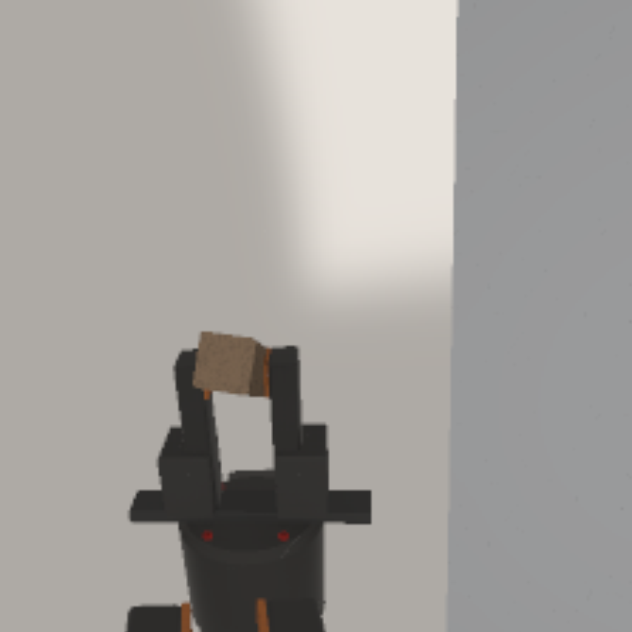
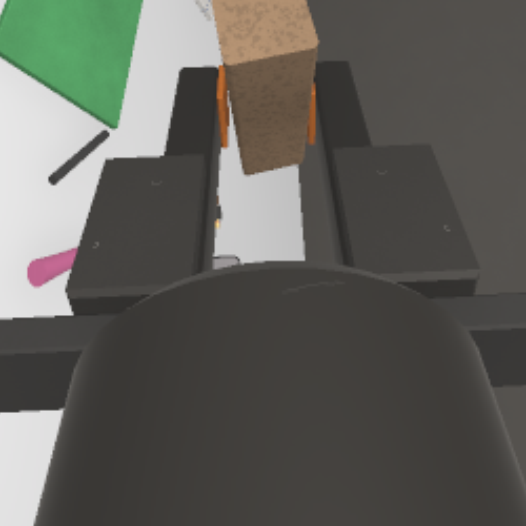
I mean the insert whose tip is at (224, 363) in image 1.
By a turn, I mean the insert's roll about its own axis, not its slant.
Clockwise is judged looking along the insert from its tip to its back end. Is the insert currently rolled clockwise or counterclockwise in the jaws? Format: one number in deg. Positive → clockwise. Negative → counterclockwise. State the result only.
9.9
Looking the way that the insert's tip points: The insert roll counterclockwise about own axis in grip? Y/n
yes
